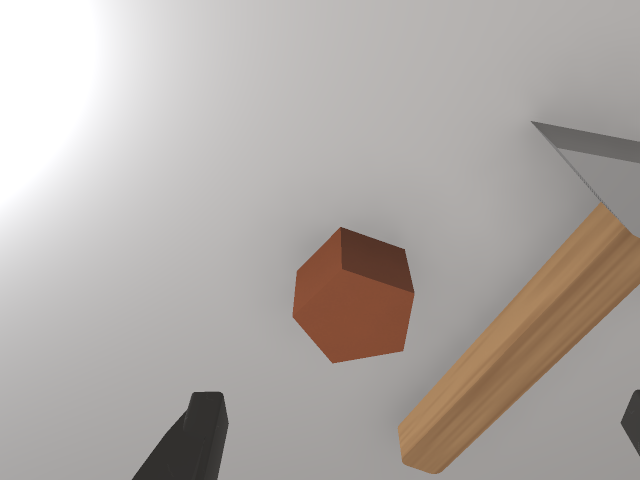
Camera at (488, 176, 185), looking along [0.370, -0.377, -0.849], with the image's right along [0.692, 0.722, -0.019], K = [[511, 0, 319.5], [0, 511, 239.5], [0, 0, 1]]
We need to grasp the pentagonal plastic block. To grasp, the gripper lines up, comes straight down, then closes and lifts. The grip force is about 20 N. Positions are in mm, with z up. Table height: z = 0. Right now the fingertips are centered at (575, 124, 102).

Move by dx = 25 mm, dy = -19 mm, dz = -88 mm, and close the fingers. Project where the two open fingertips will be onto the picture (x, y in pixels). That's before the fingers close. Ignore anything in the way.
(277, 288) and (505, 286)

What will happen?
It's held firmly, and lifts cleanly.

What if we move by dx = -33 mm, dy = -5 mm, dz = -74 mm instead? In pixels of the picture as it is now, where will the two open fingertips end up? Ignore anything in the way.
(180, 193) and (458, 189)
